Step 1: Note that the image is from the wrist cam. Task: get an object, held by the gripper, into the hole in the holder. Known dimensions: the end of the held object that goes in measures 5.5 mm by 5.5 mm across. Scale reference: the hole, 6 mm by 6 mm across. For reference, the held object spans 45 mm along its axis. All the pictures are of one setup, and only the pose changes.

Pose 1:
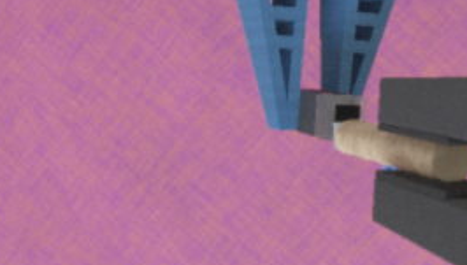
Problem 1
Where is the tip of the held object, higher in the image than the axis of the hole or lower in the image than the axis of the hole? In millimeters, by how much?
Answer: 3.4 mm lower
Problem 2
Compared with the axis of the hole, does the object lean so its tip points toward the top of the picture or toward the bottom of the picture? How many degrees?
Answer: 1° down
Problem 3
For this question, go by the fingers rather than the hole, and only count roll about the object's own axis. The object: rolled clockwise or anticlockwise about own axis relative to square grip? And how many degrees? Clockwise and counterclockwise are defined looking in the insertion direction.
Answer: 6° anticlockwise

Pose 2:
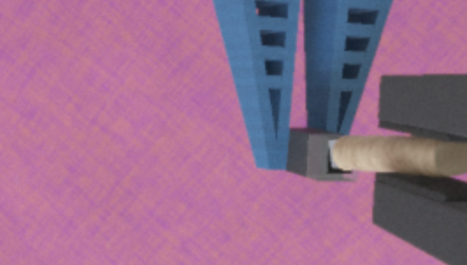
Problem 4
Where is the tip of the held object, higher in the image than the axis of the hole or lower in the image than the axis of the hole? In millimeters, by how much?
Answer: 1.6 mm higher
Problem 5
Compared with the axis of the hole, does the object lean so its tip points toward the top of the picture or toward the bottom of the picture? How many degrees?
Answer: 5° down
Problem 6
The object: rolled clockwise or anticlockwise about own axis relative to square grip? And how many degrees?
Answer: 9° anticlockwise

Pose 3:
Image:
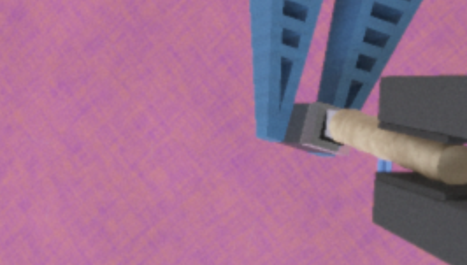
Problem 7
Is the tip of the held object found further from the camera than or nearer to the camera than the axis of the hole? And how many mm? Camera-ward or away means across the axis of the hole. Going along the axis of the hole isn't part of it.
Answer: 0.9 mm nearer
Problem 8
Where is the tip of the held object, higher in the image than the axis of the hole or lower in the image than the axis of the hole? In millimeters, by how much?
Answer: 1.4 mm higher
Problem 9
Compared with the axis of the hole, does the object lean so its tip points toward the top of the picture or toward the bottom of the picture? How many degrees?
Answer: 8° up
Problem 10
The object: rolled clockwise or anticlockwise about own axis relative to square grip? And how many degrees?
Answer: 0°

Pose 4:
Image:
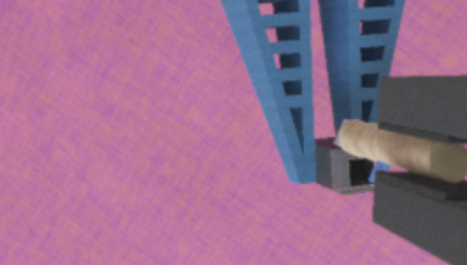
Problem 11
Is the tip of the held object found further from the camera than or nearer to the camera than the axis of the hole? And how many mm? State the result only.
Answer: 8.7 mm nearer
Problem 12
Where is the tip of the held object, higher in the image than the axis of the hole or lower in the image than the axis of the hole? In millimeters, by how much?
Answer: 6.5 mm higher
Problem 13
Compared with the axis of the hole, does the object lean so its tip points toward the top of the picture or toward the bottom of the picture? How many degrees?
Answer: 1° down
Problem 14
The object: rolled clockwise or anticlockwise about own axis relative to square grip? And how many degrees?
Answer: 21° clockwise

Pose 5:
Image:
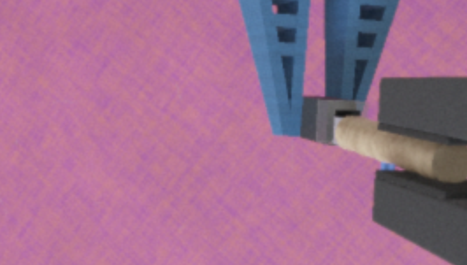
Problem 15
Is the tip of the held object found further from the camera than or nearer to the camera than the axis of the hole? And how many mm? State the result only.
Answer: 1.0 mm nearer
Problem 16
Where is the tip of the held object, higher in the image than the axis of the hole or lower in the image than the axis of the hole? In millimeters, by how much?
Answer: 1.5 mm lower
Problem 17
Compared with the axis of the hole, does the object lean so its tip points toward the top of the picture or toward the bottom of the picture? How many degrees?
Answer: 1° up
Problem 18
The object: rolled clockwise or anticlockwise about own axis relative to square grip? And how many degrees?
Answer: 0°

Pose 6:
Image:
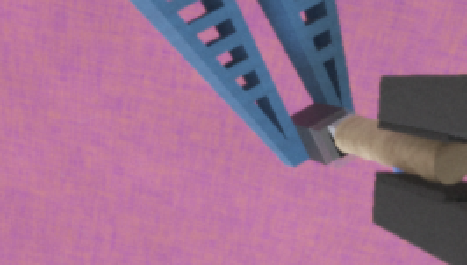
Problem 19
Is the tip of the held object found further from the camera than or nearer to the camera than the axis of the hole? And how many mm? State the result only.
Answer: 1.5 mm nearer
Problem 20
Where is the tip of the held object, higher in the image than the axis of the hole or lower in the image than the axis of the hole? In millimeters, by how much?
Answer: 1.6 mm higher
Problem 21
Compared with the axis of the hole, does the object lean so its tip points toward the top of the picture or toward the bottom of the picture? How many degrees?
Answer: 1° up
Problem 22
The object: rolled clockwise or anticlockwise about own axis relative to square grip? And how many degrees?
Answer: 30° anticlockwise

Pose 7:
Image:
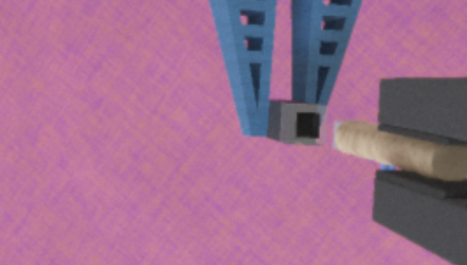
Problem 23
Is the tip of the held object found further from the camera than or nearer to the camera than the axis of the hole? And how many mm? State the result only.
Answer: 0.0 mm
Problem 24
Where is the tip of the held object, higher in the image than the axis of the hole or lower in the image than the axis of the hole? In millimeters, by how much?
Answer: 0.0 mm
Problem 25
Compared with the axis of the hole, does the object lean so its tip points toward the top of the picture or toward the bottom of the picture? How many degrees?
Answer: 0°
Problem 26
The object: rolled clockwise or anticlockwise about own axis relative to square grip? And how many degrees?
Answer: 0°

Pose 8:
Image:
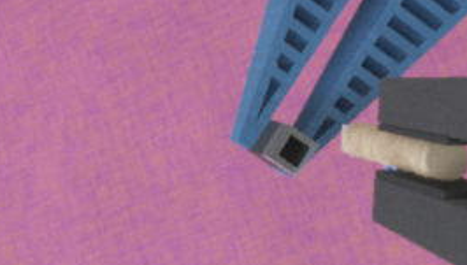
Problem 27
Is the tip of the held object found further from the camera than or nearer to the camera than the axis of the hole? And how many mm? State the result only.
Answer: 1.7 mm further
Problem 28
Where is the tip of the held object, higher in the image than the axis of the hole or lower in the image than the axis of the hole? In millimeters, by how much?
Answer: 6.6 mm higher
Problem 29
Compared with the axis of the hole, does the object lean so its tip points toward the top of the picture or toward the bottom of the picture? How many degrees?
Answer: 0°
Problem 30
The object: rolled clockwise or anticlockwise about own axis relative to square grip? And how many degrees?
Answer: 1° anticlockwise
